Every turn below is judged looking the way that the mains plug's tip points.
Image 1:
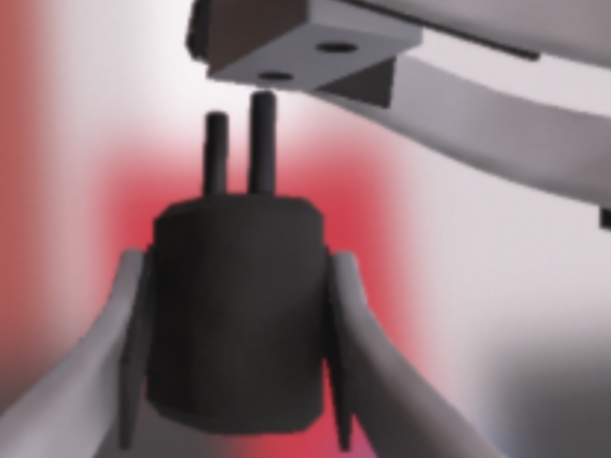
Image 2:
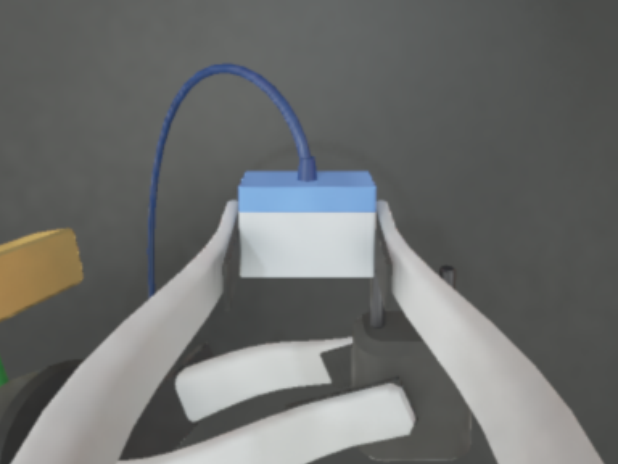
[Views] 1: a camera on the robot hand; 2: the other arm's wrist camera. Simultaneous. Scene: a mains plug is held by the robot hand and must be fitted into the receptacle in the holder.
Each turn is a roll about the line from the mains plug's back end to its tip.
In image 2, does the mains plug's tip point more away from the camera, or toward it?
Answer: Toward

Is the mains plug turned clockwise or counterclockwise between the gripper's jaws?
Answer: Clockwise
